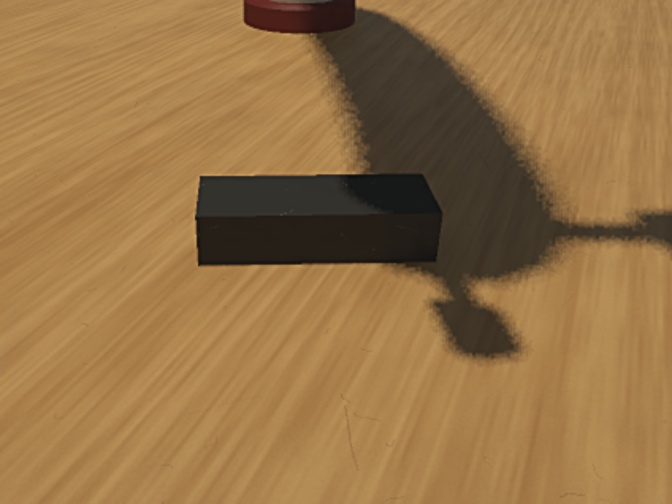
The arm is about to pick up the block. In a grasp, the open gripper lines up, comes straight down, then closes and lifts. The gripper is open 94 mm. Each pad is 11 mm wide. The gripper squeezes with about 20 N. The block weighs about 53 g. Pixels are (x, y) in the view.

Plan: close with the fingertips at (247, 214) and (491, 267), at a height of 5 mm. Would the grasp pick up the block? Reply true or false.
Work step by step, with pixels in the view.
Way in: a finger hits the block at (240, 187).
Answer: false
